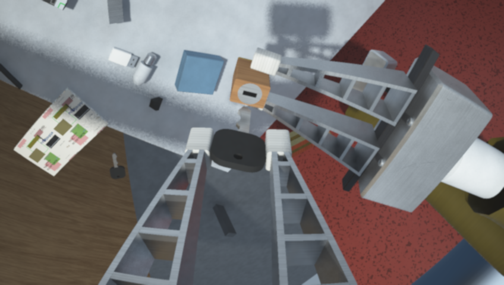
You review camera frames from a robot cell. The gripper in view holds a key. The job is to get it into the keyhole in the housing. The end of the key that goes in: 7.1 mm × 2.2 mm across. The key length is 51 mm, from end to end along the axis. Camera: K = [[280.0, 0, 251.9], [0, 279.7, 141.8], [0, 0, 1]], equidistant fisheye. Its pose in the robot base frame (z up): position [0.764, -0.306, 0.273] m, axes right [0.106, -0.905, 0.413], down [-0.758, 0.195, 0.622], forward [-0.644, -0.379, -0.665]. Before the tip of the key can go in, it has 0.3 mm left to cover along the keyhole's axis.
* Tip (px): [244, 108]
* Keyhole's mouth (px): [249, 94]
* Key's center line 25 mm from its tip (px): [241, 132]
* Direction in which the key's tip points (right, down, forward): [0.04, -0.56, 0.83]
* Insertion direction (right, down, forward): [0.00, -0.65, 0.76]
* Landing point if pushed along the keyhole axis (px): [244, 108]
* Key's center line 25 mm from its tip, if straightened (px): [243, 137]
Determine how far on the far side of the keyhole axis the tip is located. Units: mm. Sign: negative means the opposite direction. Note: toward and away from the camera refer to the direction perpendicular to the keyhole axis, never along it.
9
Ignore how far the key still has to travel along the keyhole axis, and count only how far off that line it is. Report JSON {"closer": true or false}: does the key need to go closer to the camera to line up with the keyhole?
{"closer": true}
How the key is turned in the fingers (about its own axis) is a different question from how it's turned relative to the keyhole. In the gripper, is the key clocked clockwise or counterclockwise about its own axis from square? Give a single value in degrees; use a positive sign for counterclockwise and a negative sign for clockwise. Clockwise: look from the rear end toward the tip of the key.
-13
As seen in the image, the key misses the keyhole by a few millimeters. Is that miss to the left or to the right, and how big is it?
To the left, 3 mm
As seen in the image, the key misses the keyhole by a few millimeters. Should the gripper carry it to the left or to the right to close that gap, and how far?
To the right, 3 mm
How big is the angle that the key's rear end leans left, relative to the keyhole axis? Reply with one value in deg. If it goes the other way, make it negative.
2
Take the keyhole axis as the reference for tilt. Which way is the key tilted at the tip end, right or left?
Right
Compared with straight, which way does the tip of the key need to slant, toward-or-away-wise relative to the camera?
Toward the camera
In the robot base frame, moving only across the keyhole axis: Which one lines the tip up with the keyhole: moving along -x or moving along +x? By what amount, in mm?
9 mm +x
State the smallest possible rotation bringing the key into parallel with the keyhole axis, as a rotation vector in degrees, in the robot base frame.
[3, -5, 2]
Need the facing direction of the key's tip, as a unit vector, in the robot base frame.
[-0.10, -0.46, -0.88]
